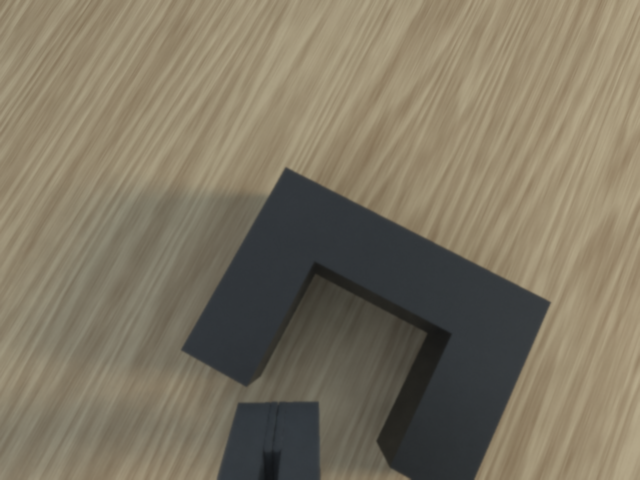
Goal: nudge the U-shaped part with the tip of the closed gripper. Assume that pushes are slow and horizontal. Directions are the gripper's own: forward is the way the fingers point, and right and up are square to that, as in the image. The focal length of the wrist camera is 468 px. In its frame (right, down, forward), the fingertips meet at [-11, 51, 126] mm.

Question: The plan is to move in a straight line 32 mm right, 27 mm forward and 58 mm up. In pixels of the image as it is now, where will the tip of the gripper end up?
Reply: [387, 196]

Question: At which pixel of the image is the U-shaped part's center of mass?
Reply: [370, 311]

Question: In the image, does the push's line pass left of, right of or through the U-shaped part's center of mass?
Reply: Left of it

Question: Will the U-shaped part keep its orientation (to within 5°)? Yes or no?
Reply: No

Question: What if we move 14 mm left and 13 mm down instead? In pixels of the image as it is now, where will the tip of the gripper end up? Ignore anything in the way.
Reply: [231, 470]

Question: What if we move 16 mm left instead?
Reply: [220, 429]

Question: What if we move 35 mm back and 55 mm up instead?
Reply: [252, 271]

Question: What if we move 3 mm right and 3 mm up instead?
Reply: [289, 417]

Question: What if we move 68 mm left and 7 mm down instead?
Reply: [30, 455]
